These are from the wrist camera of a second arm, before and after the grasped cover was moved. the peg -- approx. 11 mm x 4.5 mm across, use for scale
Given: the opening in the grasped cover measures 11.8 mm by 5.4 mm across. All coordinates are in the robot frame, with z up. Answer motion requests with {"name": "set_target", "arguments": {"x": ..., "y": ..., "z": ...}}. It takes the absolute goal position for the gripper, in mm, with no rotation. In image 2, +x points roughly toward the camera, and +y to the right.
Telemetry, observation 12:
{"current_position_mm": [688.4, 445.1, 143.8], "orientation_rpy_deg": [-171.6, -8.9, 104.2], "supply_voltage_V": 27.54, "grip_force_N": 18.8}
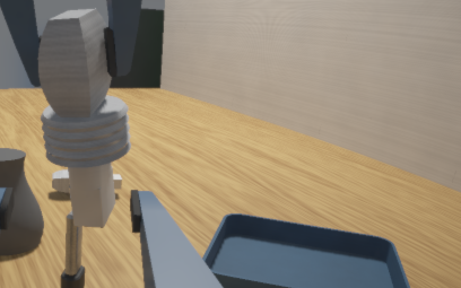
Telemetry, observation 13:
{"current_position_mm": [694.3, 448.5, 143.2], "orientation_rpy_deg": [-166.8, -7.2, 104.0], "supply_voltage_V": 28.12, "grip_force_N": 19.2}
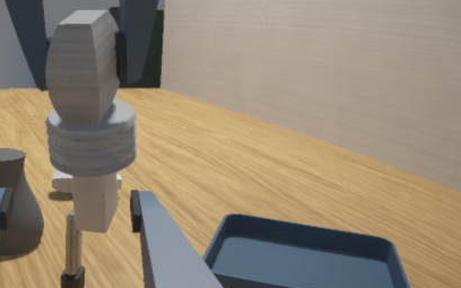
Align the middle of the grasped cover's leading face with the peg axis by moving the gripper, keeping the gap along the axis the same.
{"name": "set_target", "arguments": {"x": 682.1, "y": 438.8, "z": 143.2}}
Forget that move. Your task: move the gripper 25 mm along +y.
{"name": "set_target", "arguments": {"x": 694.3, "y": 473.5, "z": 143.2}}
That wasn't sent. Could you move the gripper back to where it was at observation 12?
{"name": "set_target", "arguments": {"x": 688.4, "y": 445.1, "z": 143.8}}
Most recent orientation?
[-166.8, -7.2, 104.0]
